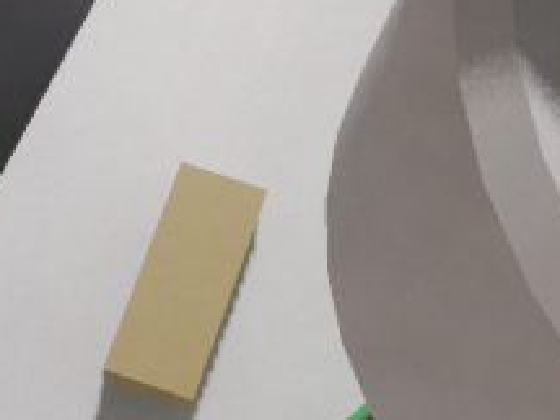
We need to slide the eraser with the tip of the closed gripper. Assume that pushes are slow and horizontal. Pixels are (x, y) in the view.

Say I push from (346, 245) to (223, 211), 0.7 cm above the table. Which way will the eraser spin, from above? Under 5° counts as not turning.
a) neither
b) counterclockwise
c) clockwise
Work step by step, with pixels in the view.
In the view, it goes mostly left.
The center of mass is at (184, 286).
The push's line passes above the center of mass.
Pushing left, above the center of mass, turns it counterclockwise.
Answer: b
